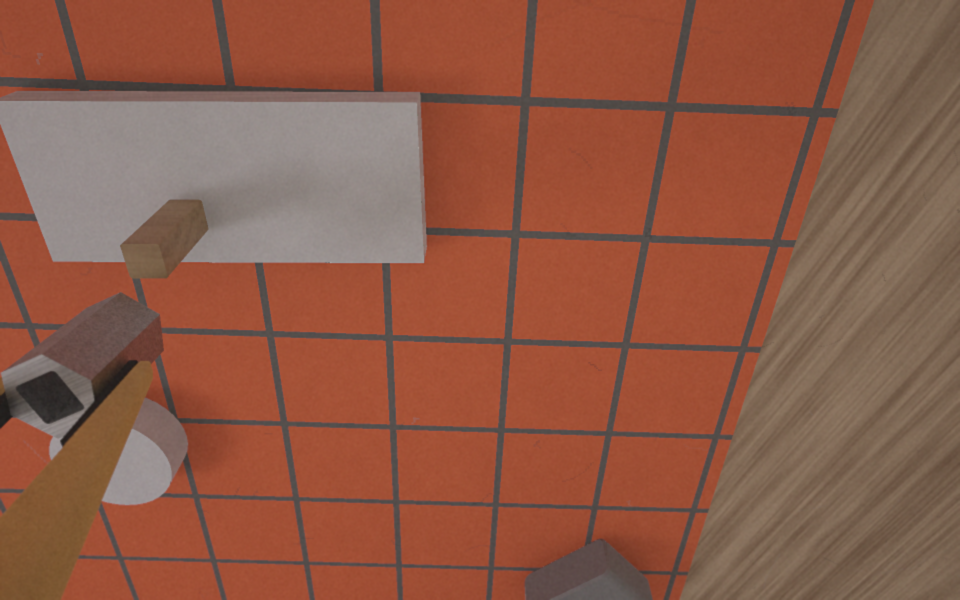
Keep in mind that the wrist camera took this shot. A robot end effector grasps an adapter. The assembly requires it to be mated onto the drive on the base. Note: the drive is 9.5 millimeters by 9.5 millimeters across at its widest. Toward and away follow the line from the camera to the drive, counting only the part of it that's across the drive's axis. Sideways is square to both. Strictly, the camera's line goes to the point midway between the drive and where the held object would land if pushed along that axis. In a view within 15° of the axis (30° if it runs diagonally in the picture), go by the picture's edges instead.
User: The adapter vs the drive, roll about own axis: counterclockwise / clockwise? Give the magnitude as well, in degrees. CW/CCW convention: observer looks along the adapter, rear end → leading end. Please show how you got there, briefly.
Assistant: Across its leading end, its midline runs from (104, 299) to (147, 357)
Matched to the drive, that would run from (118, 296) to (134, 359)
So it's rolled about 24° counterclockwise
=> Counterclockwise, 24°
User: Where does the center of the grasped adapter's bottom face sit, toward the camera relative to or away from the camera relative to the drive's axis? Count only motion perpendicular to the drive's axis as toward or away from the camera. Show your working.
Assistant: Leading end at (126, 328), drive at (144, 261)
Gap along the axis ≈ 9.7 mm
Pushed straight on, it lands at (144, 307)
Its miss has a component of 37.7 px away from the camera
Scale that way ≈ 3.21 px/mm
Offset = 37.7 / 3.21 = 11.7 mm
=> Away
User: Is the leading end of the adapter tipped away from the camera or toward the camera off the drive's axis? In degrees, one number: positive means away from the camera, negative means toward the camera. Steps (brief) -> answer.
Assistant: If it were straight, the adapter would be seen about 43° from end-on
It's seen about 38° from end-on
Its rear end leans 43 - 38 = 5° toward the camera, so its leading end points away from the camera
=> 5
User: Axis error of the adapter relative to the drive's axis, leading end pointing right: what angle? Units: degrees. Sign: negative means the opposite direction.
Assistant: 5
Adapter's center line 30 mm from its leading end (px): (51, 396)
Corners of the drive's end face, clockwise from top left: (119, 243), (158, 244), (168, 278), (130, 278)
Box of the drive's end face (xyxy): [119, 243, 168, 278]
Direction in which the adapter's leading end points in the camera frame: [0.00, -0.41, 0.91]
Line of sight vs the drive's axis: 38°
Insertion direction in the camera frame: [0.01, -0.52, 0.86]
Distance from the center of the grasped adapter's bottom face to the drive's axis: 13.8 mm
